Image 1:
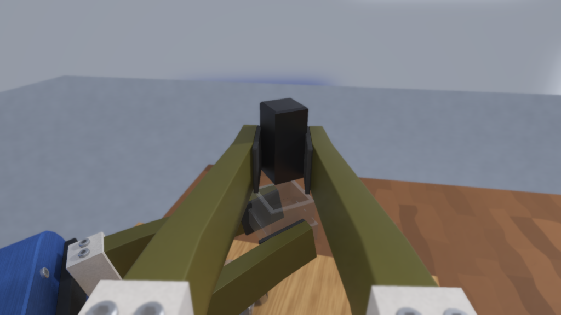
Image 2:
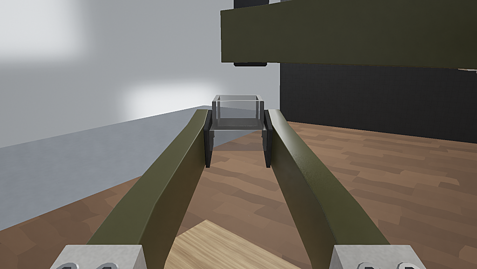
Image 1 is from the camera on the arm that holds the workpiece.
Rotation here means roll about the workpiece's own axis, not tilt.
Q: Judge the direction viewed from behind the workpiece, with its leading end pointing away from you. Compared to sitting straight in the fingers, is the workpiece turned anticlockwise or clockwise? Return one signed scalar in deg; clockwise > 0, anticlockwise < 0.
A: -27
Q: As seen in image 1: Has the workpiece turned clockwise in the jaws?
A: no
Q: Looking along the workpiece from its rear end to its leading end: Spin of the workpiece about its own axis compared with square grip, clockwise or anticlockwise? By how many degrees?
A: anticlockwise, 27°
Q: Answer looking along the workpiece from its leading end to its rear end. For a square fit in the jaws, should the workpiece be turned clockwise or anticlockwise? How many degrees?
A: anticlockwise, 27°
